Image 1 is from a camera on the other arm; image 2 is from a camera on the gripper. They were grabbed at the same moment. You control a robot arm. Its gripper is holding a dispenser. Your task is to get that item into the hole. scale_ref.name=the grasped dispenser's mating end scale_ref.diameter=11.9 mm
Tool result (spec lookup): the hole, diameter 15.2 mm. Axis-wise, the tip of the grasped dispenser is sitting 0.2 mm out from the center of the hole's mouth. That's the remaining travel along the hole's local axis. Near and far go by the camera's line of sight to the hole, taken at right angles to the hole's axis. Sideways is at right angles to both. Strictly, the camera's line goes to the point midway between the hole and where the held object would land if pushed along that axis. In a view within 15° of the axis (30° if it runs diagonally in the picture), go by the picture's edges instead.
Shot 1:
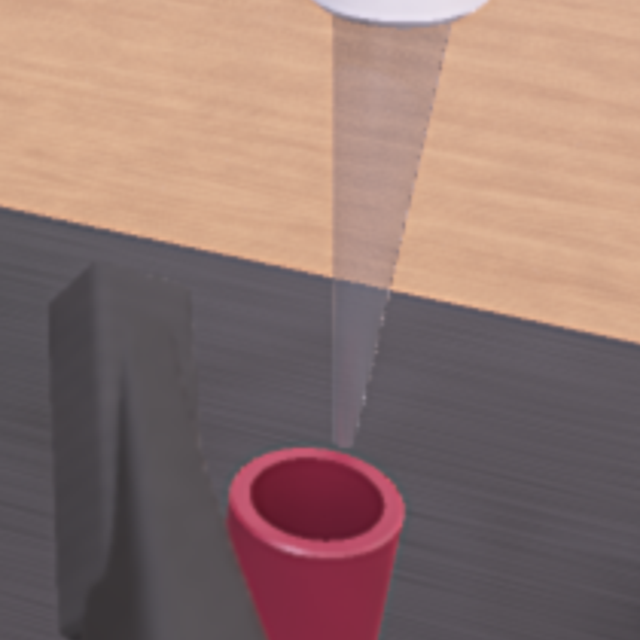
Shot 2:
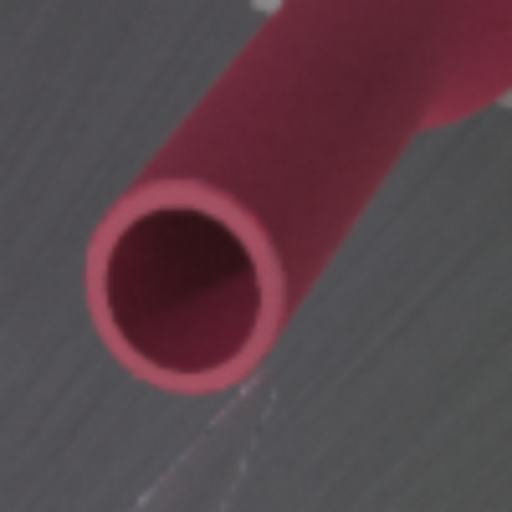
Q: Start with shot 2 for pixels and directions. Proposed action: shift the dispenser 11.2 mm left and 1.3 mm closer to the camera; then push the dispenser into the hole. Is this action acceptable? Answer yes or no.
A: No. Swing the dispenser's back end 3 deg farther from the camera, pivoting on its tip. Then make that move, and push it straight in.
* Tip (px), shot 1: (344, 442)
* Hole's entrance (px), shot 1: (316, 498)
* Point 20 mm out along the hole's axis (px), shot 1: (342, 347)
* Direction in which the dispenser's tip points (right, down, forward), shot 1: [0.02, 0.76, 0.65]
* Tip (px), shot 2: (267, 380)
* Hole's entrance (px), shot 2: (181, 292)
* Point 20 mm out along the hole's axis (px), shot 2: (101, 400)
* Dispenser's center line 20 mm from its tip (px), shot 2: (200, 484)
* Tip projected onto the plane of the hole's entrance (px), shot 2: (268, 379)
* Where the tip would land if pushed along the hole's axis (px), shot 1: (344, 443)
